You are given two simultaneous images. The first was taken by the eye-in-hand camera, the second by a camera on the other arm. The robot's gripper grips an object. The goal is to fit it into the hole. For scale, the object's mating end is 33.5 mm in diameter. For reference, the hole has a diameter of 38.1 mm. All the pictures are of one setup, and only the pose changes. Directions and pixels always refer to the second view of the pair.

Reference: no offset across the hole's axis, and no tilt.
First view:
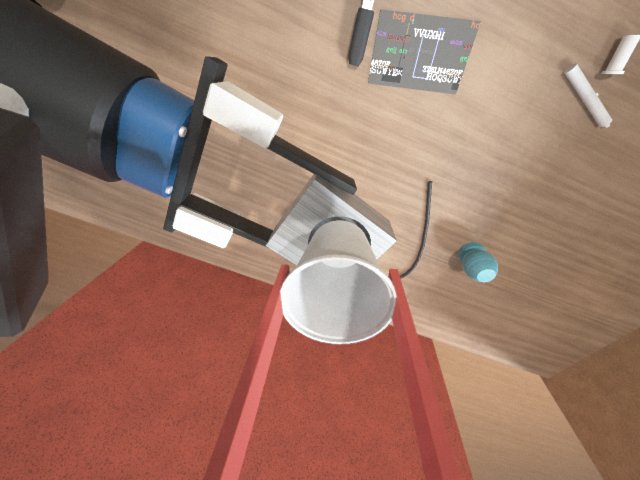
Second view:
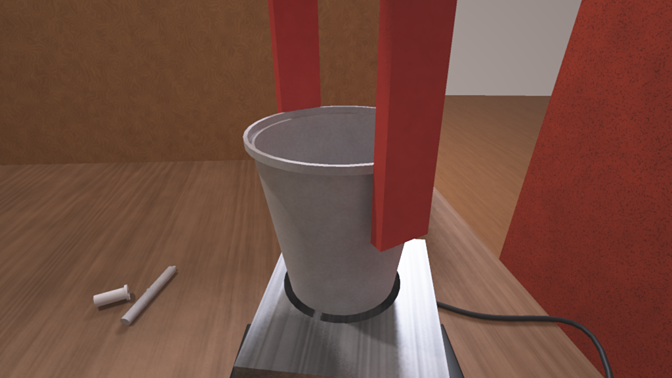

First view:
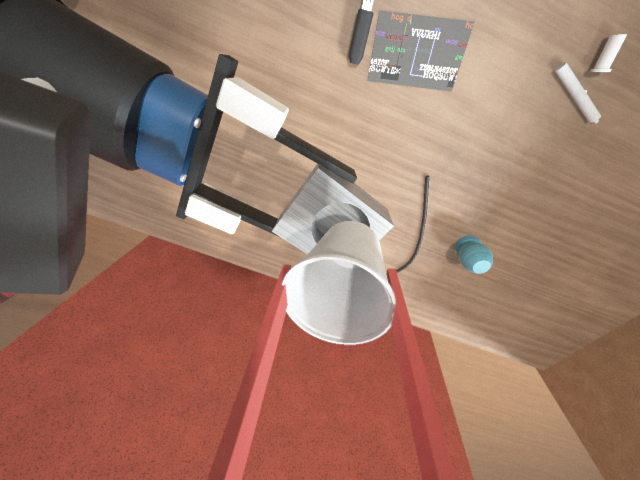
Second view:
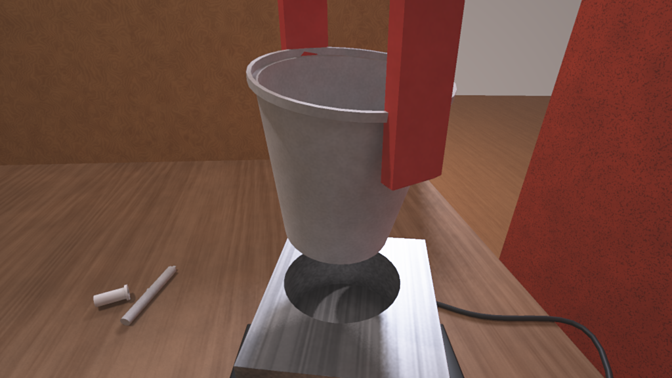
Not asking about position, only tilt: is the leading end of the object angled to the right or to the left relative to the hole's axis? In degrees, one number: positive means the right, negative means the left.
-5

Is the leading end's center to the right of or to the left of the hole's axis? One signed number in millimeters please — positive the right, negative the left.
-1

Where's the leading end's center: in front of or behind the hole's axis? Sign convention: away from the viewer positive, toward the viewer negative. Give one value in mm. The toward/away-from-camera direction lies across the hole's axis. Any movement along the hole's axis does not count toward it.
7

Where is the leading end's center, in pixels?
(336, 226)

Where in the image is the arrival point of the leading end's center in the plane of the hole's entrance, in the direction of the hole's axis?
(337, 264)

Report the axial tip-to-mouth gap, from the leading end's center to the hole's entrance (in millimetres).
16

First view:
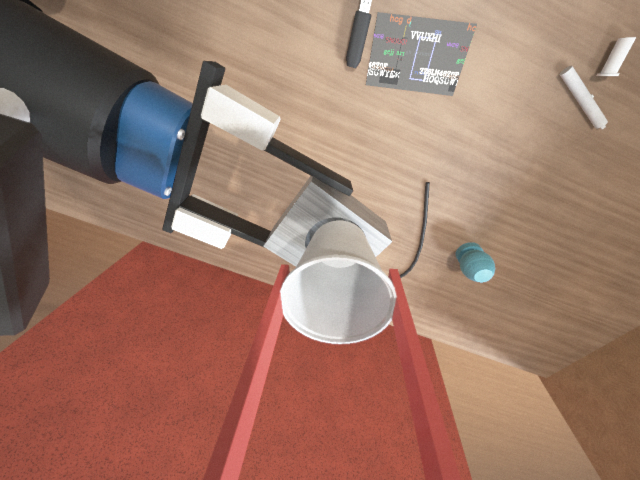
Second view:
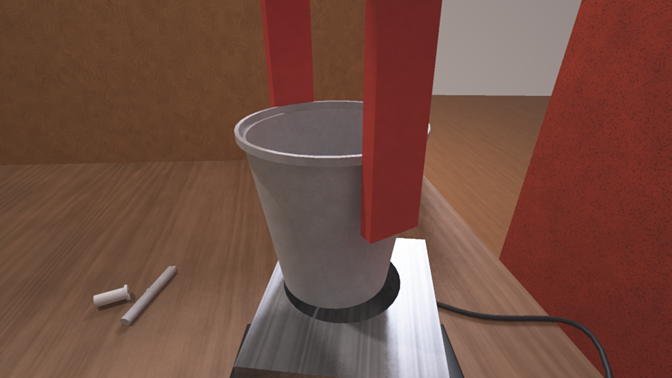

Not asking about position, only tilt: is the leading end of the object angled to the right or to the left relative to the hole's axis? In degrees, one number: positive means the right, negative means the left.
0

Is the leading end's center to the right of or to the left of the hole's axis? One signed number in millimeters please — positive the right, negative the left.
-2

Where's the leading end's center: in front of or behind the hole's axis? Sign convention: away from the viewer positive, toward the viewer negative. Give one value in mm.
1

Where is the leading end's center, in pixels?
(335, 270)

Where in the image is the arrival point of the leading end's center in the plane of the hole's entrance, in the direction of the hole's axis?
(335, 275)

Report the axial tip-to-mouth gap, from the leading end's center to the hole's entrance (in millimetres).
2

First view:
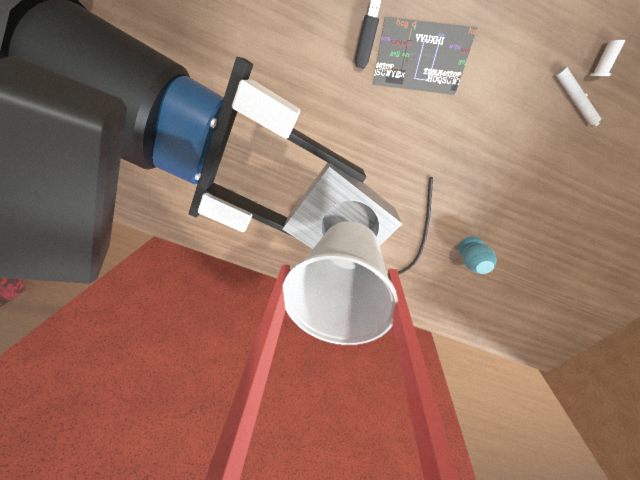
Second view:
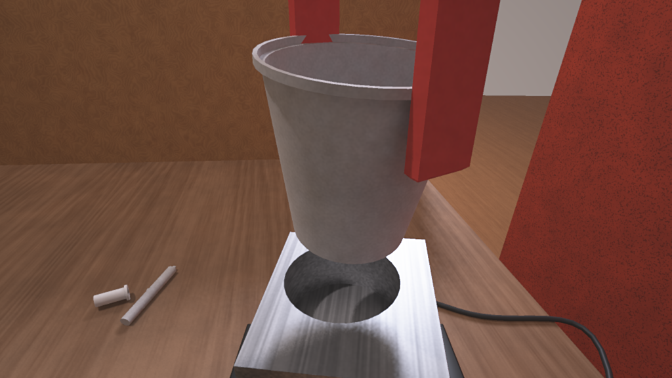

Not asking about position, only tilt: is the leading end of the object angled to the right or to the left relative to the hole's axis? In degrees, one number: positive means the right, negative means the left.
-4

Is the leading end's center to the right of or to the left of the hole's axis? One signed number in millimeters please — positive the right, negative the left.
2

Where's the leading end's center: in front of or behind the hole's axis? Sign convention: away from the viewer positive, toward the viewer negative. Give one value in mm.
1

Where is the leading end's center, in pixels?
(348, 224)

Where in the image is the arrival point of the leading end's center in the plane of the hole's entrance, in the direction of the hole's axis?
(348, 275)

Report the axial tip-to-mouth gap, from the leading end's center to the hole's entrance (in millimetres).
20

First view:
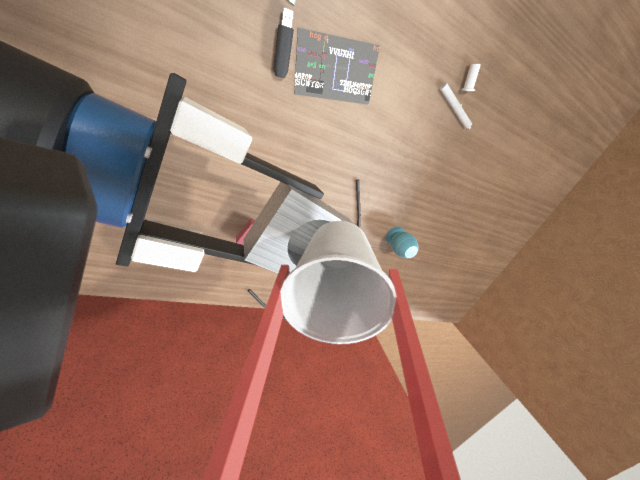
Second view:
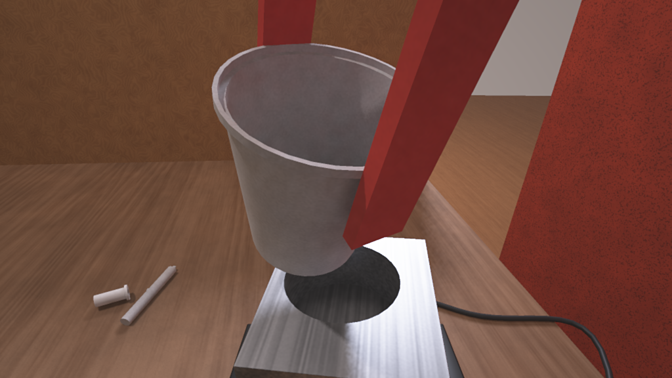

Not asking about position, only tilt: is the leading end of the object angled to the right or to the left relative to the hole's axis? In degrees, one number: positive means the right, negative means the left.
-10

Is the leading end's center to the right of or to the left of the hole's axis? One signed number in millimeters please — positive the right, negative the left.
-11

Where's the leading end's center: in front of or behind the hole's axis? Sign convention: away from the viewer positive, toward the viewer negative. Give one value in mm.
6

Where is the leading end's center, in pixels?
(305, 230)

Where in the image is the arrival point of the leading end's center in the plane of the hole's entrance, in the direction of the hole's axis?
(307, 267)

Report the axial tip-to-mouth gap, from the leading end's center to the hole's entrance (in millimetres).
15
